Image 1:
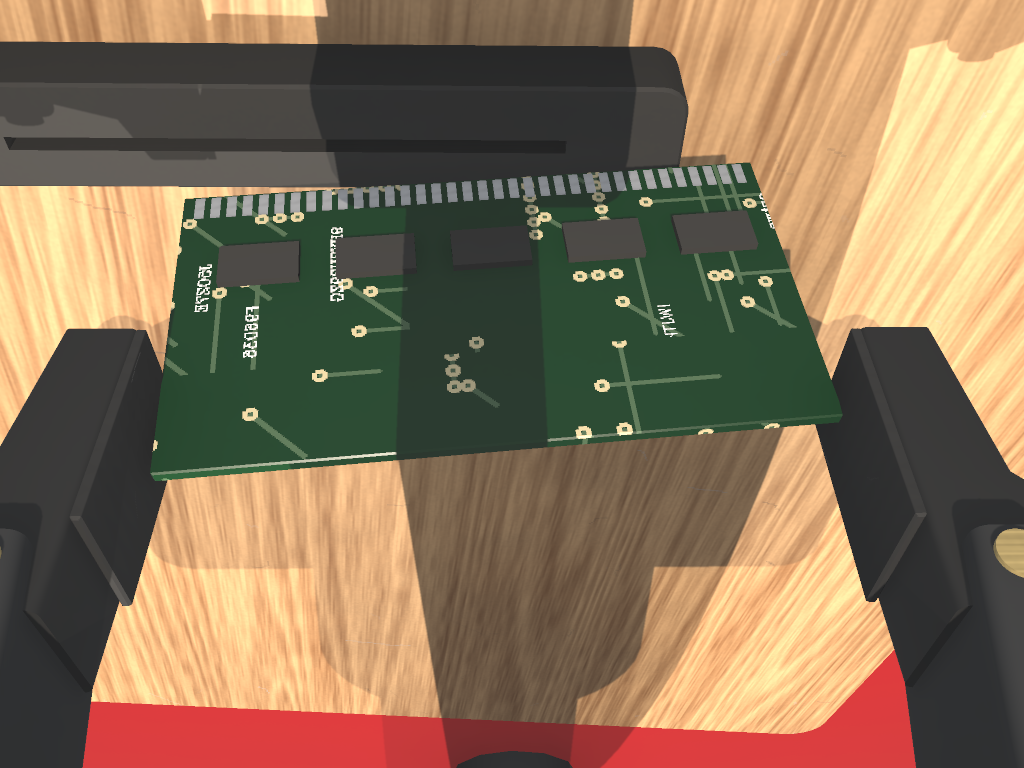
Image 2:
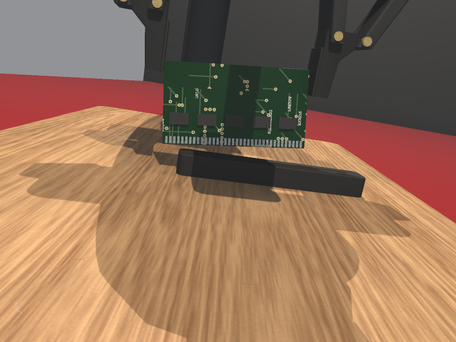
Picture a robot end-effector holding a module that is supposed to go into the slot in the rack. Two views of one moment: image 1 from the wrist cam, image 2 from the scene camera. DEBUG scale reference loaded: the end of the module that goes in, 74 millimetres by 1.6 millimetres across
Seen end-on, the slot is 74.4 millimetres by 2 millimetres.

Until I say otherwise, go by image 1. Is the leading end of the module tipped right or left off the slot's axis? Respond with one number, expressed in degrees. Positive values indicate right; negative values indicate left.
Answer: -7
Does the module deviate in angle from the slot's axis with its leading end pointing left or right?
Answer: Left
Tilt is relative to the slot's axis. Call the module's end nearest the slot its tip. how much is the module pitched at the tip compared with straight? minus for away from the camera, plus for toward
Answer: +5°
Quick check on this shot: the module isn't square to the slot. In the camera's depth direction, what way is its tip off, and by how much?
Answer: Toward the camera, 5°
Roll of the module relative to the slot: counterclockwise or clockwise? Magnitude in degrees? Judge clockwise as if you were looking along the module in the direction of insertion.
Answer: 0°
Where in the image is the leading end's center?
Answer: [473, 183]
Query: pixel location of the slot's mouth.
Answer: [287, 145]
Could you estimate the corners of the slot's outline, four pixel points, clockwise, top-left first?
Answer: [12, 137], [557, 140], [556, 153], [18, 150]
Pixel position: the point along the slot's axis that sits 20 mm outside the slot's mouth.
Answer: [262, 241]
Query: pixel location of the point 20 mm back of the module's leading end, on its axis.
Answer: [488, 299]
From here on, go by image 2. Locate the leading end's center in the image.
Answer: [234, 146]
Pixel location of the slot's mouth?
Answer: [279, 163]
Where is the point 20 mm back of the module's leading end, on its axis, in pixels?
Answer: [236, 107]
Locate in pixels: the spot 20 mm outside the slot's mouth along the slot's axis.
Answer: [286, 126]
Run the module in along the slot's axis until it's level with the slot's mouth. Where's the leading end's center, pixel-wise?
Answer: [232, 156]
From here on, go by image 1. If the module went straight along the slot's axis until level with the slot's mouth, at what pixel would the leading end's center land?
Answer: [474, 158]
